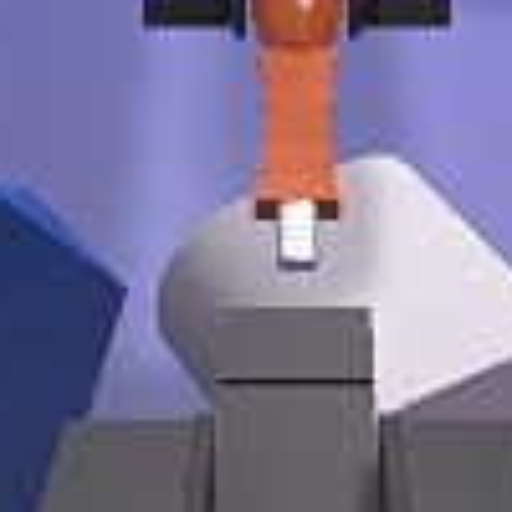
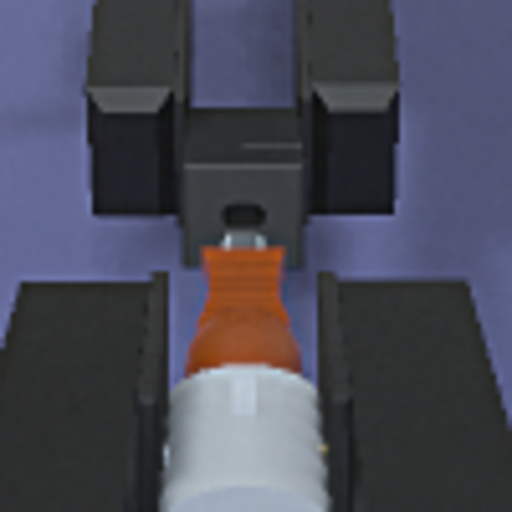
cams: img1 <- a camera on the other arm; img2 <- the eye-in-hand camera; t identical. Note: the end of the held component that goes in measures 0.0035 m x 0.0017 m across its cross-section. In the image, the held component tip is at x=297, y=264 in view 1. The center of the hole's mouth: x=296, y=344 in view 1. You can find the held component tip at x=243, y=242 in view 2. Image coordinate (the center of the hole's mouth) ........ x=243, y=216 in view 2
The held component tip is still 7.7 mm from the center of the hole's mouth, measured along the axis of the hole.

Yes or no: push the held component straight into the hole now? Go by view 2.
Yes. It's lined up and straight, so push it straight in.

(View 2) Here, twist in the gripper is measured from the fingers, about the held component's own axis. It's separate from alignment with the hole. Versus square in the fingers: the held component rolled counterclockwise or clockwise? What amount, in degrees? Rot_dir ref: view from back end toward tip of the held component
Can't tell exactly from this view: somewhere between 12.0 deg clockwise and 19.0 deg counterclockwise. I'd look again from closer, or from another side.
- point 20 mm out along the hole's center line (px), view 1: x=296, y=149
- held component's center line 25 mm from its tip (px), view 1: x=297, y=45
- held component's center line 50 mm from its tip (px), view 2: x=244, y=487
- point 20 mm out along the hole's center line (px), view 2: x=243, y=287
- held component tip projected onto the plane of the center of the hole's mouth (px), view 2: x=243, y=216
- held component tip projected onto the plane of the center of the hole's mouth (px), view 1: x=297, y=344
